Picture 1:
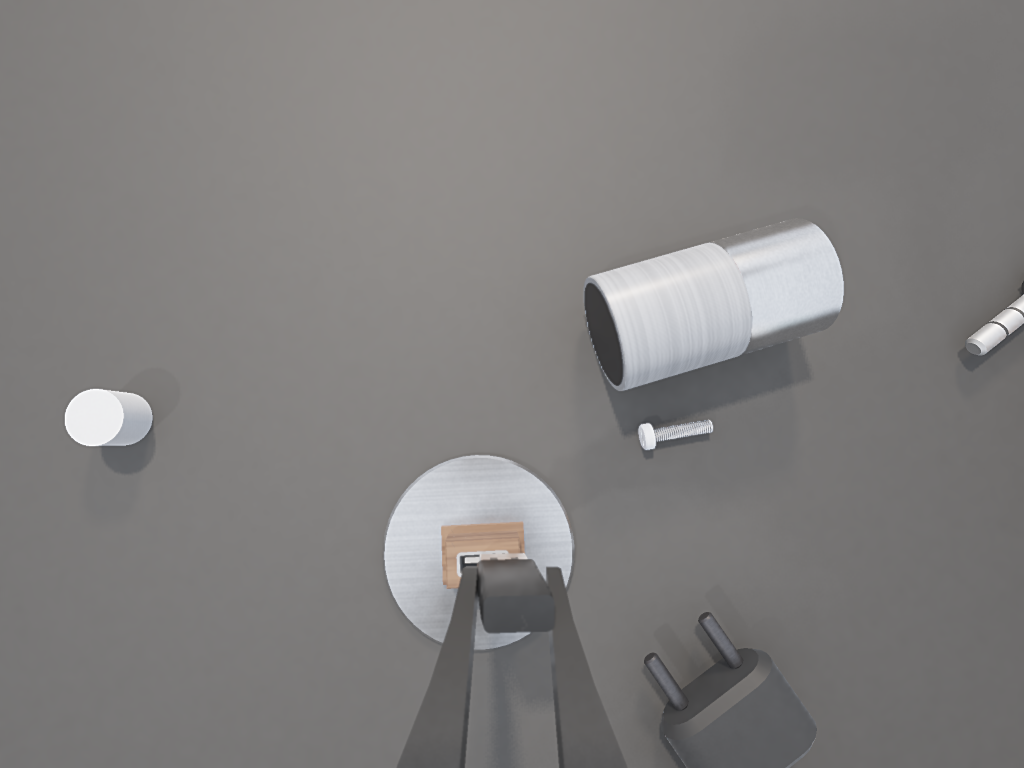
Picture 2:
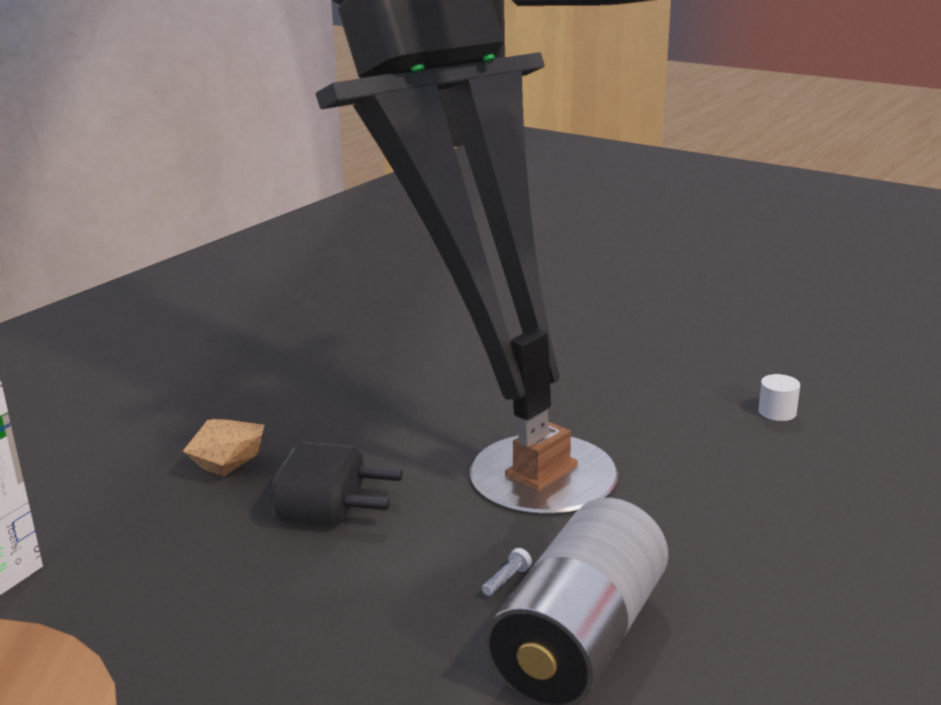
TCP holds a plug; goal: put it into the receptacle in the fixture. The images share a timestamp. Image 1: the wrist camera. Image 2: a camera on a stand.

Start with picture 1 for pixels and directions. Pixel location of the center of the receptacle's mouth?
[483, 563]
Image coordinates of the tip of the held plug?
[502, 562]
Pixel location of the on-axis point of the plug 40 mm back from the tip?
[517, 610]
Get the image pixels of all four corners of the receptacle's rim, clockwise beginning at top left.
[459, 555], [506, 552], [506, 571], [460, 574]
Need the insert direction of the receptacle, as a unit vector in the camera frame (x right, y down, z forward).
[-0.04, 0.09, 0.99]
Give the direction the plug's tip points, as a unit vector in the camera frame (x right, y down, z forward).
[-0.09, 0.07, 0.99]
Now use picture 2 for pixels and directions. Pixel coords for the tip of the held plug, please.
[533, 439]
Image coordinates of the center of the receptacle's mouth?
[542, 434]
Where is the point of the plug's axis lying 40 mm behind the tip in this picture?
[529, 342]
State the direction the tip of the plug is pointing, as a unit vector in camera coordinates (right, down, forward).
[0.07, 0.89, 0.45]
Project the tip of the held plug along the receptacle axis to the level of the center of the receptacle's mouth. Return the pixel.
[533, 440]
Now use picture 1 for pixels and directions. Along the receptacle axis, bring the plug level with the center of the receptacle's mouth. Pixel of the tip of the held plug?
[502, 561]
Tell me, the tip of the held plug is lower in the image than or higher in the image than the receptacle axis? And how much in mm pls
higher, 0.4 mm
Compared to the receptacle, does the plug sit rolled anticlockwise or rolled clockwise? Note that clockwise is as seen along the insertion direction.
clockwise
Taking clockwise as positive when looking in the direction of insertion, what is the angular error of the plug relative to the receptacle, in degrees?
2.5°
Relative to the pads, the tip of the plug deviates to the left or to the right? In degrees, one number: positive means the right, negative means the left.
-5.3
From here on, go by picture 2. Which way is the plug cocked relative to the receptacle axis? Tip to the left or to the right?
right
